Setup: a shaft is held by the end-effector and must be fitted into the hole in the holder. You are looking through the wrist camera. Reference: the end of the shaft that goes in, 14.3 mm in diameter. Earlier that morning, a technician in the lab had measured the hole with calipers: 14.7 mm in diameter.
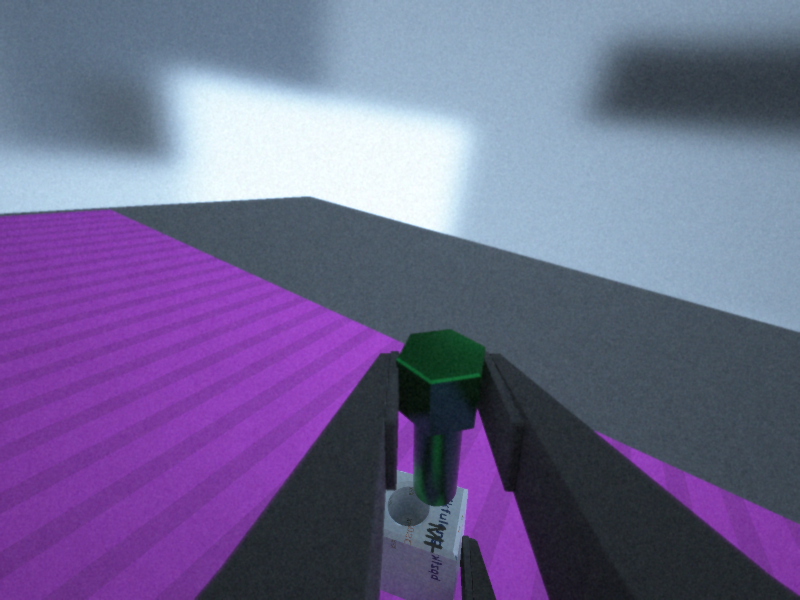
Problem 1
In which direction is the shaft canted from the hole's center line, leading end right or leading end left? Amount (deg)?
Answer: 0°
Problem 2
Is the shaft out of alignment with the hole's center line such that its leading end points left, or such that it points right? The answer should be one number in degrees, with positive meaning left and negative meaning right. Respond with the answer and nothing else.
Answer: 0
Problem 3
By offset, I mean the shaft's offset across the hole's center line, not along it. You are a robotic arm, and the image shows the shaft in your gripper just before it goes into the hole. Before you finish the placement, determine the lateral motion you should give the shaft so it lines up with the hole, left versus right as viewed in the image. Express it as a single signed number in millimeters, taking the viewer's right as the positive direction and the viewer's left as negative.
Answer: -8.6 mm
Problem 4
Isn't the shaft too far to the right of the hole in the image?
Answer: Yes
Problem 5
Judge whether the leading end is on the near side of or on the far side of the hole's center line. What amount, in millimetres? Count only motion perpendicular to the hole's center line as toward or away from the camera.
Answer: 1.6 mm to the near side
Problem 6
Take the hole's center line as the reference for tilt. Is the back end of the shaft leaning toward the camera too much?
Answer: Yes
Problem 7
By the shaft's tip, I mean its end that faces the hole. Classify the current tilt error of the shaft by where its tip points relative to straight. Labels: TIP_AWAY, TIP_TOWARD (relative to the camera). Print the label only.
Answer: TIP_AWAY
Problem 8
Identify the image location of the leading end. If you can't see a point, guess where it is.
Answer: (434, 487)
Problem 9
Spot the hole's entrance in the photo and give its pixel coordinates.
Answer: (408, 502)
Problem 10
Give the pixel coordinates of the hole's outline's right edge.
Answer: (429, 504)
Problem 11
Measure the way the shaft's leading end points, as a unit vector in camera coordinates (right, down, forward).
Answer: [0.01, 0.89, 0.46]
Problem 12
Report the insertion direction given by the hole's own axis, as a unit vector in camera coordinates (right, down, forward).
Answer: [0.01, 0.93, 0.37]
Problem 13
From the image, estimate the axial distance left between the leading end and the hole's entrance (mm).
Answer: 10.1
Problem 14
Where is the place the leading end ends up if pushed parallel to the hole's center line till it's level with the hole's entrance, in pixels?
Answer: (433, 508)
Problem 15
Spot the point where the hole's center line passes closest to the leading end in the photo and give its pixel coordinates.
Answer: (408, 481)
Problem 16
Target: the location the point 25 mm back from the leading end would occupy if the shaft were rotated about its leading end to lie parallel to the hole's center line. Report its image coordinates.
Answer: (437, 427)
